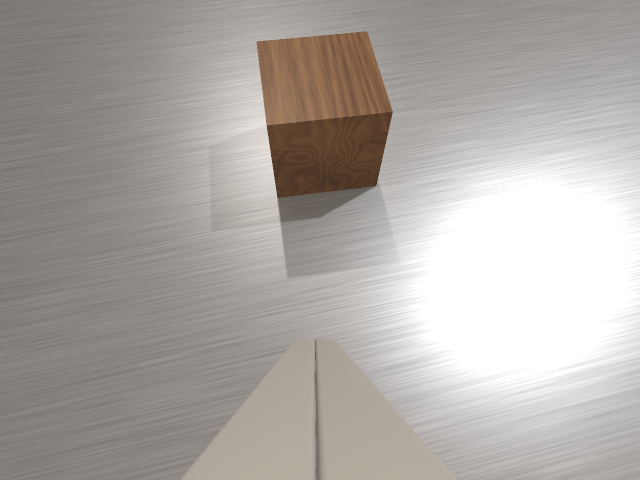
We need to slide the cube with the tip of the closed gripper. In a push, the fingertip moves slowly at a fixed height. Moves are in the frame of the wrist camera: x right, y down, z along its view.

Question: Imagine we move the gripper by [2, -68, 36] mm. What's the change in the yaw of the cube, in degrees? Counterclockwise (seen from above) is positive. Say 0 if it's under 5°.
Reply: 0
